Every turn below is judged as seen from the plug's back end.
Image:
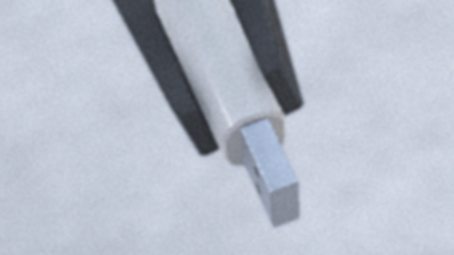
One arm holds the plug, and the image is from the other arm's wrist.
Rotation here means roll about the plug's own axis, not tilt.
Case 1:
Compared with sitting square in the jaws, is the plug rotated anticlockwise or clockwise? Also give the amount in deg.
anticlockwise, 14°
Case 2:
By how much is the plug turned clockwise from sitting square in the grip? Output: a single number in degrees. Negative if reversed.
-14
